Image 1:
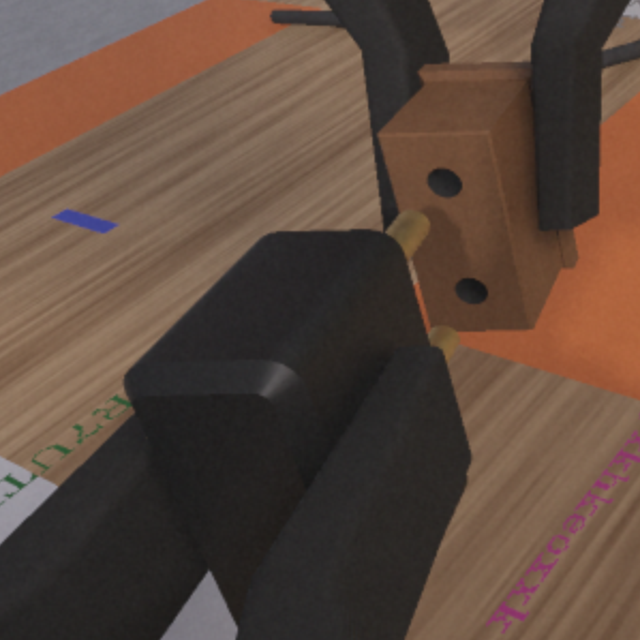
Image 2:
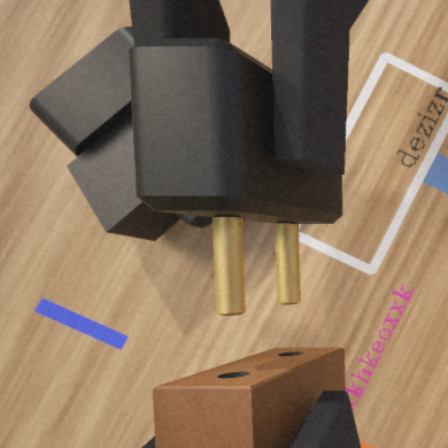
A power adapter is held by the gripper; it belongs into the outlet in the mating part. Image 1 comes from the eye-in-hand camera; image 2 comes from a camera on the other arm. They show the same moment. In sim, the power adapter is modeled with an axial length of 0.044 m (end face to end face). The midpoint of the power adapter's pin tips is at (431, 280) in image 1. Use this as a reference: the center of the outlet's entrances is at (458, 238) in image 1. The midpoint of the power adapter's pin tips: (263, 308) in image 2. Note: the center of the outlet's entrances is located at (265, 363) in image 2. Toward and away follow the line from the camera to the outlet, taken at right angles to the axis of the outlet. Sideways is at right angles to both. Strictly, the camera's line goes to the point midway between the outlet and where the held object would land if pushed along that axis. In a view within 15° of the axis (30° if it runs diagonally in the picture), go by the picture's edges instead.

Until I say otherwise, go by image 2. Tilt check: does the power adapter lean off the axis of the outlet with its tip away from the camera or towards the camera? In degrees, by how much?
0°
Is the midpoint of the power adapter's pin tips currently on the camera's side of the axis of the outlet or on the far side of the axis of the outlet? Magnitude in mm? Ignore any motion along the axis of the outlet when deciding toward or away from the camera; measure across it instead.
0 mm
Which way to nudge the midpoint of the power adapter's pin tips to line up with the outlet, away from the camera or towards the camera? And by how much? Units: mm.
0 mm
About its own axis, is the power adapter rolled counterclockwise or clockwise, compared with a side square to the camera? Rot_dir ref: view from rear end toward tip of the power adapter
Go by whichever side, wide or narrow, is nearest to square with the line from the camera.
clockwise
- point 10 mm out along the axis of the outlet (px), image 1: (432, 277)
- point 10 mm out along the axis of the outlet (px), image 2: (263, 312)
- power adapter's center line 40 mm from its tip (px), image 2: (255, 99)
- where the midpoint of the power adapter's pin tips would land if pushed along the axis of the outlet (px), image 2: (265, 363)
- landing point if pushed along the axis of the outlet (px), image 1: (458, 238)
